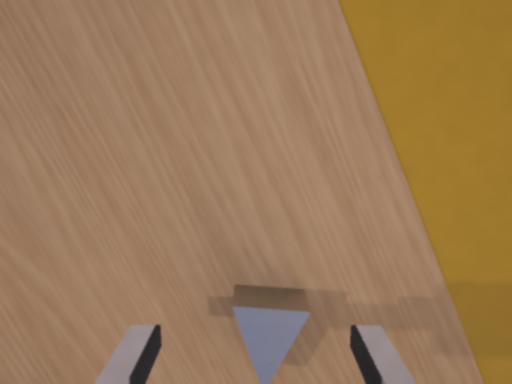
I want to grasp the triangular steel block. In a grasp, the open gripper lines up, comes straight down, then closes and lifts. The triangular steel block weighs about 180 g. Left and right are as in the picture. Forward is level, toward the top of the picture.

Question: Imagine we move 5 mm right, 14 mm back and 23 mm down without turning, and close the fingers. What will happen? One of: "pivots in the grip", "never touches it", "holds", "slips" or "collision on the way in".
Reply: holds
